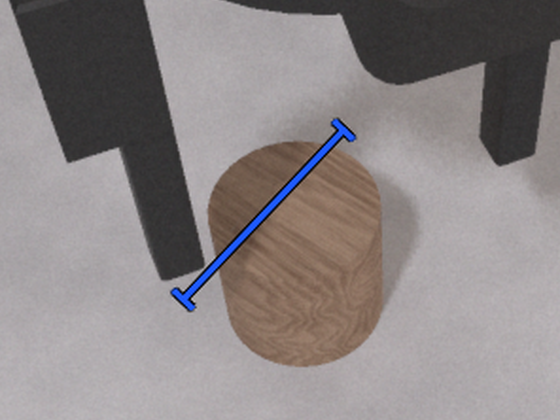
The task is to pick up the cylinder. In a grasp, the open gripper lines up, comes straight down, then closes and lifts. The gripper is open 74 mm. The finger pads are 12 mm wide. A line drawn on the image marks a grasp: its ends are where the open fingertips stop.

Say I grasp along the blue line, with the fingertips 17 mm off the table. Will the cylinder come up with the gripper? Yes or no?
No
